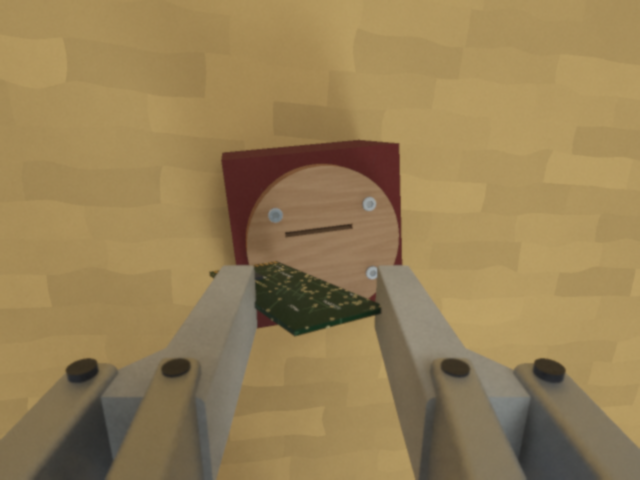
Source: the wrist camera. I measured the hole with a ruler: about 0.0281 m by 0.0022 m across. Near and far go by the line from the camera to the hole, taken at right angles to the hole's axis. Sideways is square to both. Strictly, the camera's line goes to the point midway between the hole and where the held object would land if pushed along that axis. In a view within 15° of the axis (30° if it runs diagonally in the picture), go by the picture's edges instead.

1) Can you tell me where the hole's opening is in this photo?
[319, 230]
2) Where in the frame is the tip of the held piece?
[244, 267]
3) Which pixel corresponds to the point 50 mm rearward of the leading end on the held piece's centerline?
[307, 301]
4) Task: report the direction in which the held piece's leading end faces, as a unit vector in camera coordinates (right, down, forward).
[-0.50, -0.14, 0.85]
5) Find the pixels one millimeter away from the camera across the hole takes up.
2.3
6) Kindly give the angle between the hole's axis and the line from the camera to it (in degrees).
18°
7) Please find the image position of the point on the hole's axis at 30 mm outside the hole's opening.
[337, 250]
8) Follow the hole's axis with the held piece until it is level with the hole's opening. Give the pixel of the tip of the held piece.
[243, 262]
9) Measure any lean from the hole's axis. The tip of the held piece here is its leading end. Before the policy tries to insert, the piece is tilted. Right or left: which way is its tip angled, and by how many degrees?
Left, 19 degrees
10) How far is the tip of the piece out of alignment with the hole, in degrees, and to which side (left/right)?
19 degrees, left
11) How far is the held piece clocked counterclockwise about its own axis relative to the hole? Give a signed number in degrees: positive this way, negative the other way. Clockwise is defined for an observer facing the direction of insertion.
-4
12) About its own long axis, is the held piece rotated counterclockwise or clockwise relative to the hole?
Clockwise
